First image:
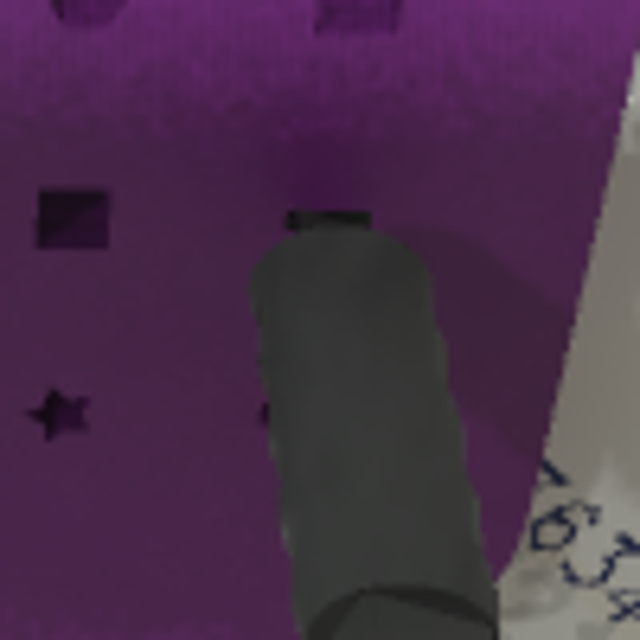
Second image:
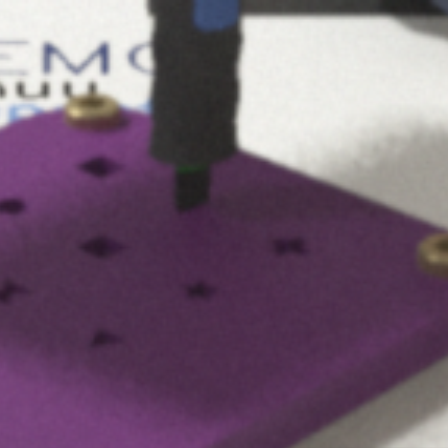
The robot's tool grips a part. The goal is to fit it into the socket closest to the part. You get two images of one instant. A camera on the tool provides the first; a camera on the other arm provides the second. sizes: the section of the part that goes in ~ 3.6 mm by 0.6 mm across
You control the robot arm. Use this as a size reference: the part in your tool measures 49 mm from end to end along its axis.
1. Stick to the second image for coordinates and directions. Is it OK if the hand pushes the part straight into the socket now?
No. Twist the part 20° counterclockwise, as seen from its back end. Then push it straight in.
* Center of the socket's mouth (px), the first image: x=328, y=220
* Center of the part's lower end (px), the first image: x=328, y=222
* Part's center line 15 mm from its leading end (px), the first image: x=364, y=429
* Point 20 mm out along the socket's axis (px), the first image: x=382, y=503
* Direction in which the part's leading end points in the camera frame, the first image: [0.01, -0.73, 0.69]
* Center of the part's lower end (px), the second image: x=192, y=203
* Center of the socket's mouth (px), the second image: x=192, y=205
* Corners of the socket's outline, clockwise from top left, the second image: x=173, y=210, x=202, y=196, x=210, y=200, x=181, y=213
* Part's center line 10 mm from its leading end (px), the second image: x=195, y=101
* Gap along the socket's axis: 0.2 mm
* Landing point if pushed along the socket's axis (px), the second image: x=191, y=205
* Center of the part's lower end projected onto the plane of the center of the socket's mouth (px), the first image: x=327, y=220
